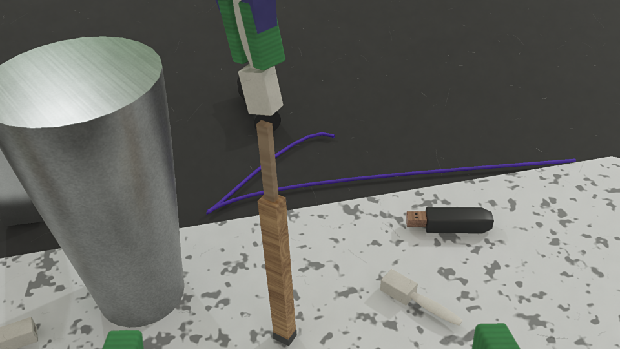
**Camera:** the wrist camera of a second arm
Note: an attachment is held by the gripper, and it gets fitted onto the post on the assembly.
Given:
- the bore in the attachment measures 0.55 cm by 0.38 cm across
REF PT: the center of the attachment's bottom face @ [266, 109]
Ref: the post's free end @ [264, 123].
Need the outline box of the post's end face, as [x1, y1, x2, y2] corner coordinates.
[256, 119, 272, 127]

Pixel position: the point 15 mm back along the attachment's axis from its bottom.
[257, 73]

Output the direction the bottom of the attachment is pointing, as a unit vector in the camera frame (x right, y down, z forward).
[0.17, 0.84, 0.51]

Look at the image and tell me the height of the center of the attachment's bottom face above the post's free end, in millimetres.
2.8 mm

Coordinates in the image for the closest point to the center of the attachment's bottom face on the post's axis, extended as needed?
[263, 117]

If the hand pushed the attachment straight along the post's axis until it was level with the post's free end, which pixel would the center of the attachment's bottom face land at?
[266, 115]

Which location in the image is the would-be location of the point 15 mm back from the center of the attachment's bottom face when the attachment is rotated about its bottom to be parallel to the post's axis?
[262, 75]

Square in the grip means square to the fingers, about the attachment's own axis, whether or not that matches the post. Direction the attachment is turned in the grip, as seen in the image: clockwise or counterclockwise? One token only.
counterclockwise

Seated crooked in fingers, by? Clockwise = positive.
-22°

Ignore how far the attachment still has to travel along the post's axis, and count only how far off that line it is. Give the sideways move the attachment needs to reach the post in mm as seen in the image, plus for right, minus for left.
-1.2 mm

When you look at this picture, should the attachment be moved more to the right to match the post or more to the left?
left

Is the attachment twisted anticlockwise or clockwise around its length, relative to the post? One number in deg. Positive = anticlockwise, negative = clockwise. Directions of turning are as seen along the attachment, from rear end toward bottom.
4

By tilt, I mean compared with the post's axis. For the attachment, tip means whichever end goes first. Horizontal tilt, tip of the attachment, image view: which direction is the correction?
Left

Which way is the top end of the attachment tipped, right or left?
It's tipped left.

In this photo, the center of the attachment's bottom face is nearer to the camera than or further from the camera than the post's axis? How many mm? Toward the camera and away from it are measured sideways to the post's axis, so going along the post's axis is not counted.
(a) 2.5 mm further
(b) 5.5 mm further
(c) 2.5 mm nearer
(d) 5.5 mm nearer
b

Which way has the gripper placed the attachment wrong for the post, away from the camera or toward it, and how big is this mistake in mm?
Away from the camera, 5.5 mm.
